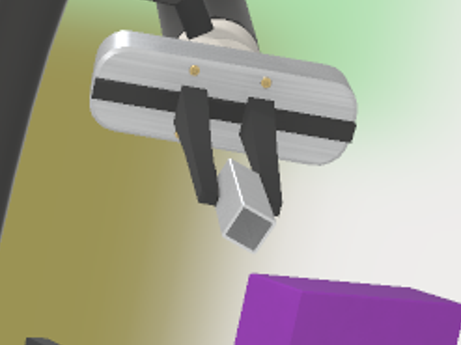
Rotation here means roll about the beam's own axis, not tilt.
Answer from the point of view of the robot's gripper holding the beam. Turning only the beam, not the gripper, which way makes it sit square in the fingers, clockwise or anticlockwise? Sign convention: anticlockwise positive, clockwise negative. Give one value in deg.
-19.9
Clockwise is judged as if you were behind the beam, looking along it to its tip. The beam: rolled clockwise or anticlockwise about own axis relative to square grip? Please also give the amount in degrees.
Anticlockwise, 19.9 degrees
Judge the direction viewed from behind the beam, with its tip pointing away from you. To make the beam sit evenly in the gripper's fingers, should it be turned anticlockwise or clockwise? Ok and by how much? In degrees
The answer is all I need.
Clockwise, 19.9 degrees
